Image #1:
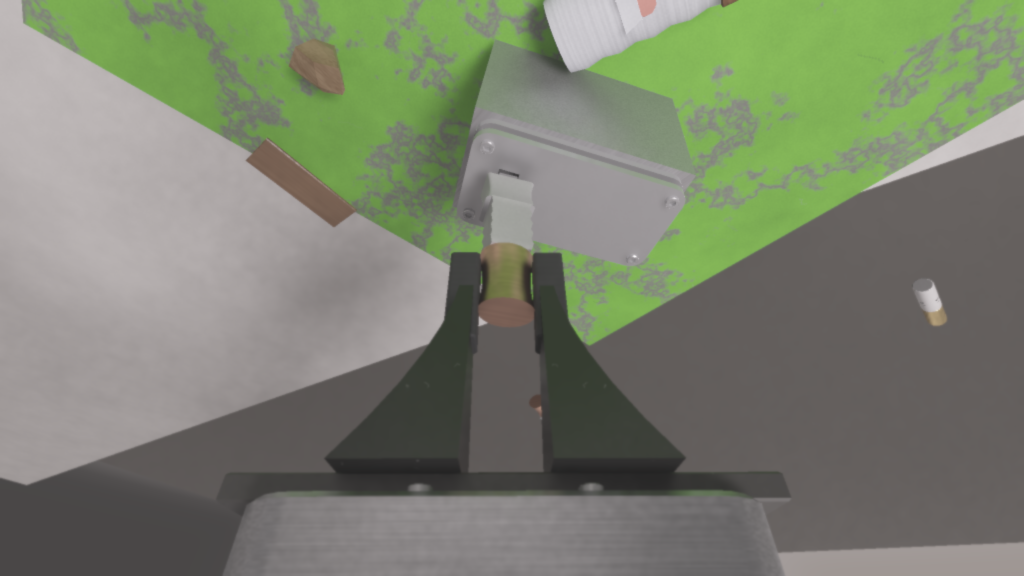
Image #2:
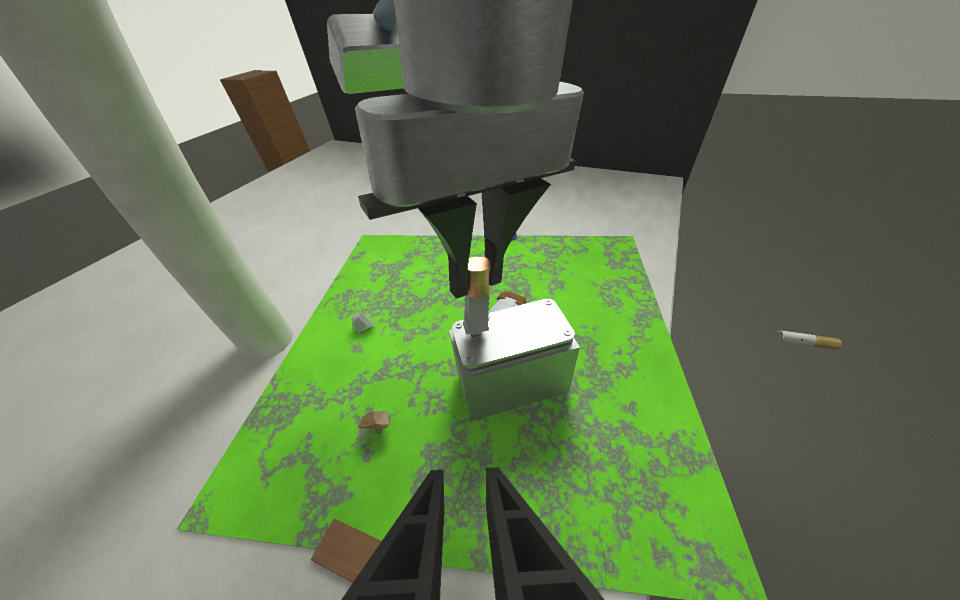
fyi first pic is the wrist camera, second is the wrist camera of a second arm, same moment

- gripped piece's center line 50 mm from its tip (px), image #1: [506, 276]
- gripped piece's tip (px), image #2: [475, 332]
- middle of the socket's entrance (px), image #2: [475, 333]
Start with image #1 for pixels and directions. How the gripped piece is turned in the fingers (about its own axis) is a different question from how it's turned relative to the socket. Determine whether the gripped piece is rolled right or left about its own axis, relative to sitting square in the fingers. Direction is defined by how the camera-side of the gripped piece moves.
right
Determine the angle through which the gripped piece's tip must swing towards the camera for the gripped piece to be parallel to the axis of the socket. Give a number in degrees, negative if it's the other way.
-1
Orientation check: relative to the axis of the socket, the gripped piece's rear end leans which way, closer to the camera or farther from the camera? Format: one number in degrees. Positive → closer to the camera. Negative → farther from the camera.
-1
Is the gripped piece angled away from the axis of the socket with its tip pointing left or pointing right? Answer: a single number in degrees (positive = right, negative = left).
-6
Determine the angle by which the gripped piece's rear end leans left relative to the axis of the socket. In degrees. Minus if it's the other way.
-6
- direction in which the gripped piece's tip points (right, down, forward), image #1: [-0.01, -0.77, 0.64]
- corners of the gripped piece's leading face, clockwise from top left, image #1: [499, 172], [517, 176], [513, 186], [496, 181]
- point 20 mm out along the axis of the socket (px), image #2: [473, 314]
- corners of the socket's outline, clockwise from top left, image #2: [469, 331], [479, 329], [481, 334], [471, 337]
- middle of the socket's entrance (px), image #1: [507, 177]
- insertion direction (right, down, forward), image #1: [0.09, -0.74, 0.66]
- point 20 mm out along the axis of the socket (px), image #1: [502, 210]
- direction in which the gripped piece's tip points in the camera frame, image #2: [-0.02, 0.72, 0.69]
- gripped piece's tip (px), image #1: [506, 179]
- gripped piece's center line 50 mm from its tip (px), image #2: [477, 281]
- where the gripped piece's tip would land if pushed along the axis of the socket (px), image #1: [507, 178]
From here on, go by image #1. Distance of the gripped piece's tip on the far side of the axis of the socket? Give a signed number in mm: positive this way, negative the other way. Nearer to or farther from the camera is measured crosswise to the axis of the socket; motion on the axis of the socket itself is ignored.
0
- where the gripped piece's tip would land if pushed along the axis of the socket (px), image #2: [475, 333]
